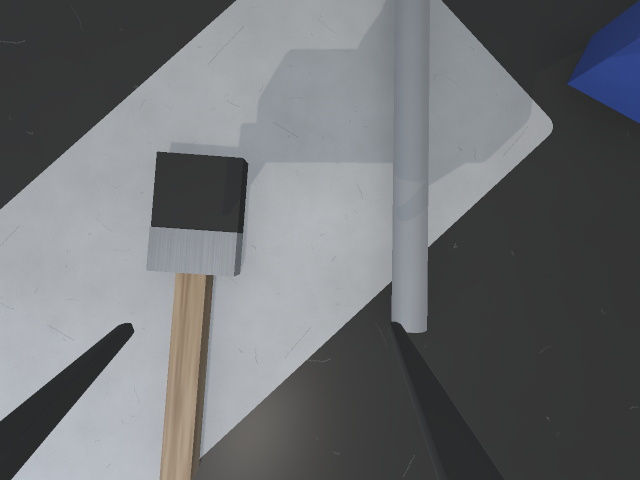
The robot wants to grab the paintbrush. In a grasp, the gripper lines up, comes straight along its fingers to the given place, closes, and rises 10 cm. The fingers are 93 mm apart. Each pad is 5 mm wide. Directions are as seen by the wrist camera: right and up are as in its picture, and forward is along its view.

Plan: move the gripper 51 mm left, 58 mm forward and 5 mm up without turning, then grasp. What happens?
The fingers miss it, and close on air.

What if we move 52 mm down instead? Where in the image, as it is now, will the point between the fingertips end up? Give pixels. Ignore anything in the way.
(261, 468)

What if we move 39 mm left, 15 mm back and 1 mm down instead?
(126, 346)
